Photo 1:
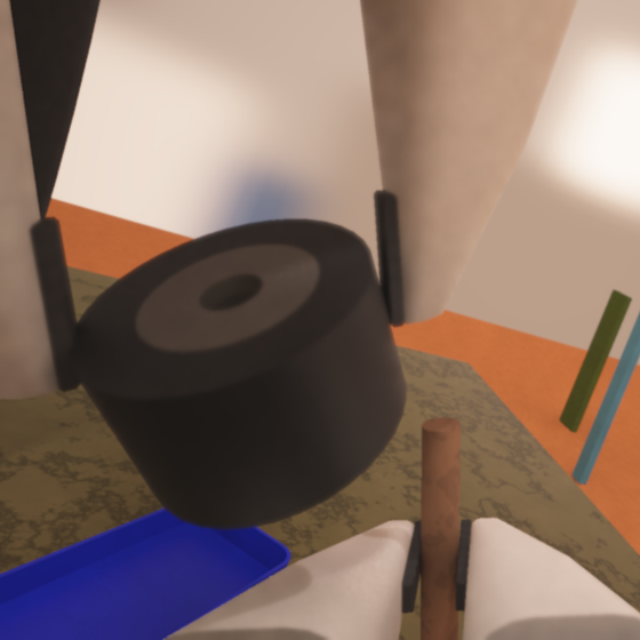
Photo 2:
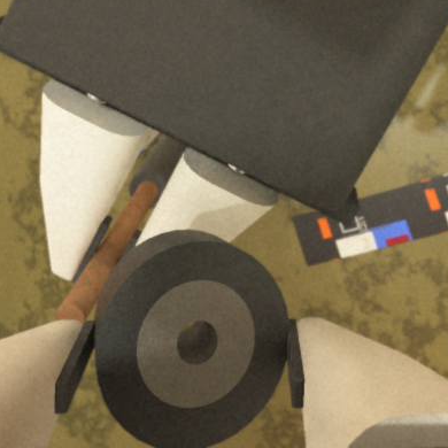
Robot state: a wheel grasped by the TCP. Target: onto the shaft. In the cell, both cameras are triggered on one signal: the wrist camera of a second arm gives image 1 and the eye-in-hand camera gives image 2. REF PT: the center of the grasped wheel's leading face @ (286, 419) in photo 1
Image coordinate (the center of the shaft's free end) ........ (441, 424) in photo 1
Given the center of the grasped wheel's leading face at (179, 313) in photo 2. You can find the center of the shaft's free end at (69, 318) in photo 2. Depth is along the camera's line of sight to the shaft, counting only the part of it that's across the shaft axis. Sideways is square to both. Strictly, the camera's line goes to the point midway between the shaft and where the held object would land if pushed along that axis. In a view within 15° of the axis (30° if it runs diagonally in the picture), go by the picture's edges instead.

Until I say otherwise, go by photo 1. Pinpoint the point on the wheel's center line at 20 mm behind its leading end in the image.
(236, 303)
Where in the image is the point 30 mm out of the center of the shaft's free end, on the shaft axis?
(442, 246)
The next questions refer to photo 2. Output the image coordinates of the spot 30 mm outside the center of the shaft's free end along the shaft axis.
(1, 429)
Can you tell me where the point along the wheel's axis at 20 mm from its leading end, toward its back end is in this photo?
(195, 339)
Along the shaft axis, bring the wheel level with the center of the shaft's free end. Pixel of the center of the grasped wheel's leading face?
(187, 290)
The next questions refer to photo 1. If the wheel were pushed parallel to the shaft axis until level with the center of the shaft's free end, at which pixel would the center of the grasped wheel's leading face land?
(286, 476)
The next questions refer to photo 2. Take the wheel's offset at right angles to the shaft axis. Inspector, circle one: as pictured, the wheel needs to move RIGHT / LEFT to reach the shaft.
Left
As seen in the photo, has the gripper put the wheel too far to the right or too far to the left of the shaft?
It has put it too far to the right.
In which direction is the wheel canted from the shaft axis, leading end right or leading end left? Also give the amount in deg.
left, 8.5°
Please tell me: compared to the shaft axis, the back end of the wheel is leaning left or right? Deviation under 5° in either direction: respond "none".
right
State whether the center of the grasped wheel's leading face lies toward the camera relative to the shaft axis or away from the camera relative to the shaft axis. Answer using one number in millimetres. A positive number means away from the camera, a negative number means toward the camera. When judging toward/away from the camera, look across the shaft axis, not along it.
-17.2
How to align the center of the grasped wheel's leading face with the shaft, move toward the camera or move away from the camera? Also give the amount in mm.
away, 17.2 mm
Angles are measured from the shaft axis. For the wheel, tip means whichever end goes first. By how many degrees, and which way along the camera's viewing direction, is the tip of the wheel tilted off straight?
27.6° away from the camera
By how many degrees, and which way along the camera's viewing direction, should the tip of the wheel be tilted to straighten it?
27.6° toward the camera
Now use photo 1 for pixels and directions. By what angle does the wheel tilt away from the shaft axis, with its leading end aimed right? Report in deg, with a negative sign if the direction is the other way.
12.2
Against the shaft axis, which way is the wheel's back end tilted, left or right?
left
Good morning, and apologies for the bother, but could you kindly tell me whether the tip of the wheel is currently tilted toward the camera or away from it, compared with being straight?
Away
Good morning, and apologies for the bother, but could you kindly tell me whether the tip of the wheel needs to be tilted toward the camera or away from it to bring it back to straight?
Toward
